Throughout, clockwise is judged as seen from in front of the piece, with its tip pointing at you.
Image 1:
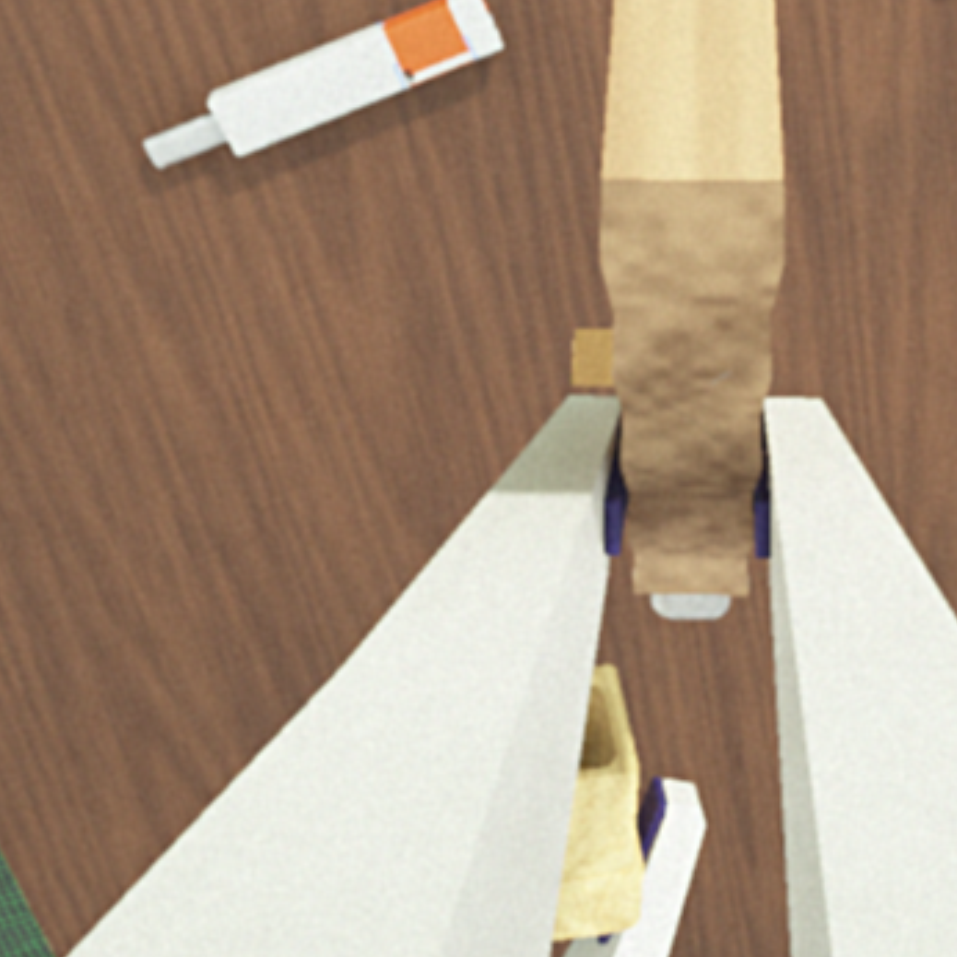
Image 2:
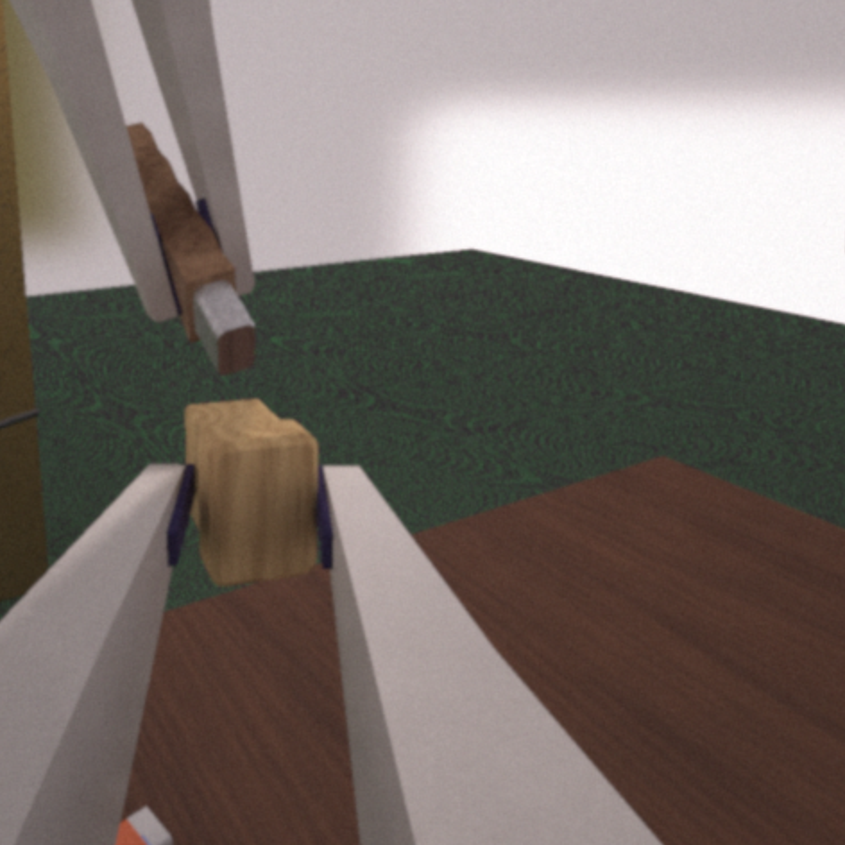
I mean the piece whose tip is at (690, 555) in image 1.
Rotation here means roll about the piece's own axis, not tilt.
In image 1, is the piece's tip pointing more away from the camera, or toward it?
away
